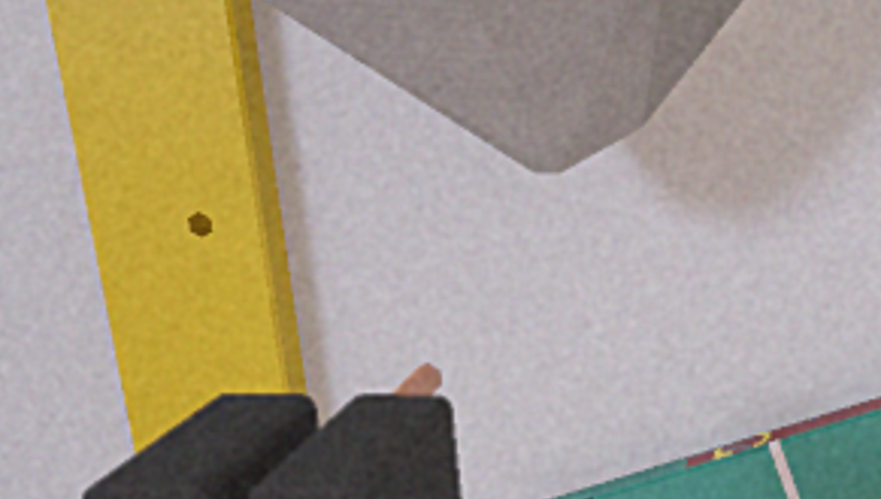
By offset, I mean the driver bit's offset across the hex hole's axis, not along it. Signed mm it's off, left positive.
-40 mm
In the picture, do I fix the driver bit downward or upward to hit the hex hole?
Fix it upward in the picture.
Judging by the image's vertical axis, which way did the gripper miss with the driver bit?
Down
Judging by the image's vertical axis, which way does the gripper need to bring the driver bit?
Up
